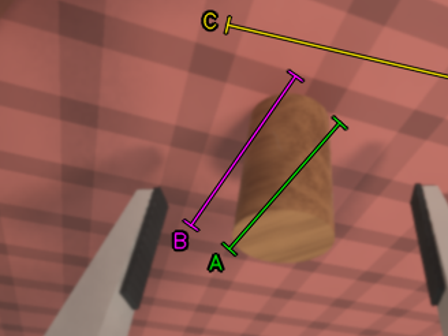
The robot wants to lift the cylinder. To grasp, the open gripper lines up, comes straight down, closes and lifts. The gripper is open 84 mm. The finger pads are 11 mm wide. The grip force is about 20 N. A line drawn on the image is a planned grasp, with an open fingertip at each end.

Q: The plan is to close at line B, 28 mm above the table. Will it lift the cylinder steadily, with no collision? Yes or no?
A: No
